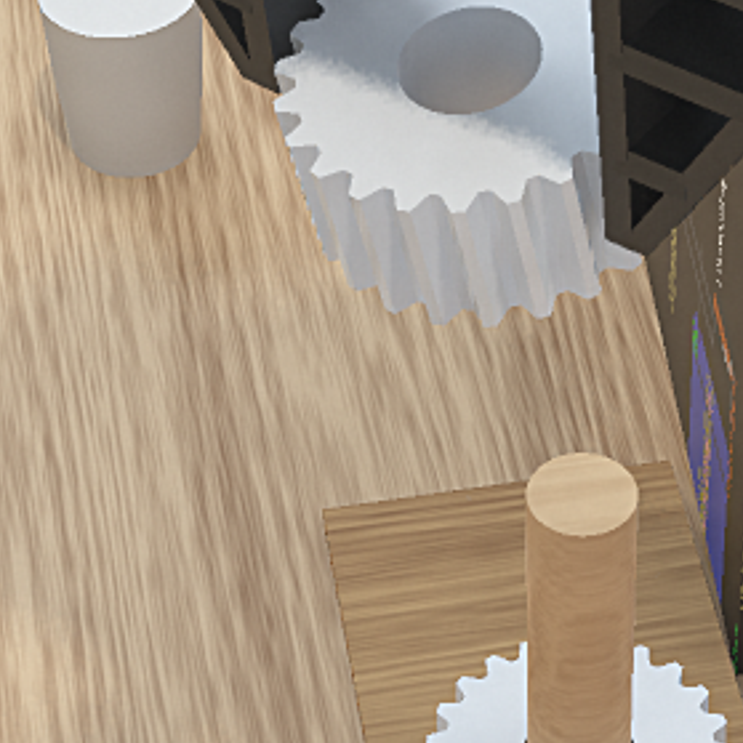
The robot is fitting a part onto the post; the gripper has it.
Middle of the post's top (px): (582, 494)
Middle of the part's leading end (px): (500, 175)
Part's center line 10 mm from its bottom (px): (482, 109)
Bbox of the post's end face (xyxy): [526, 453, 637, 535]
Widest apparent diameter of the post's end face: 112 px
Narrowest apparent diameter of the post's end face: 82 px
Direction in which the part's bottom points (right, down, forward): [0.17, 0.65, 0.74]
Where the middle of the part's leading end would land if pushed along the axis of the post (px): (505, 572)
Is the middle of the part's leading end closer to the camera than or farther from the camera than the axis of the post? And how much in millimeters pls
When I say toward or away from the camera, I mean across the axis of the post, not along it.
12 mm closer
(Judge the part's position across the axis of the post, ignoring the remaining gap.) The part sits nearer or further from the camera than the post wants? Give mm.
Nearer, 12 mm.
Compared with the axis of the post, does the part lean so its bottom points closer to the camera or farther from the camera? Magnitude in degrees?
6° farther
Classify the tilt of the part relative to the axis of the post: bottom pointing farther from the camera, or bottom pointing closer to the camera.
Farther
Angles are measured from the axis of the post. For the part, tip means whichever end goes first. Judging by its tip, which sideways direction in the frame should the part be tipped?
Left
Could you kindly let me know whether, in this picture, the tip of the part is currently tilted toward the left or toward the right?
The tip is tilted toward the right.
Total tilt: 11°
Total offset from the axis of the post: 15 mm
